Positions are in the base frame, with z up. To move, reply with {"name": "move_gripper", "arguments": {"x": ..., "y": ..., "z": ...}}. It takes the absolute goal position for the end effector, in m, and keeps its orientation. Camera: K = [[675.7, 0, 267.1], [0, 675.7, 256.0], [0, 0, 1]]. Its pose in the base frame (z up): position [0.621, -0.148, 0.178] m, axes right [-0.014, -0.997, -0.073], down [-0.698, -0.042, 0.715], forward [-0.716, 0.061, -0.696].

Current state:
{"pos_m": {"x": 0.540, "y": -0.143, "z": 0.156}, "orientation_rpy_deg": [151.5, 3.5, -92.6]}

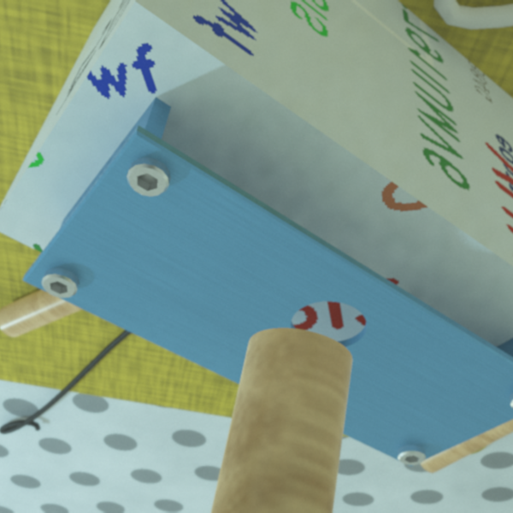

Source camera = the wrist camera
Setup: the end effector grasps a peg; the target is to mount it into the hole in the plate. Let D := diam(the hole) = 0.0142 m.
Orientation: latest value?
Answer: [151.5, 3.5, -92.6]
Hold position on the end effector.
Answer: {"name": "move_gripper", "arguments": {"x": 0.540, "y": -0.143, "z": 0.156}}
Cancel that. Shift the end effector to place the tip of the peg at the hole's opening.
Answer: {"name": "move_gripper", "arguments": {"x": 0.513, "y": -0.148, "z": 0.130}}
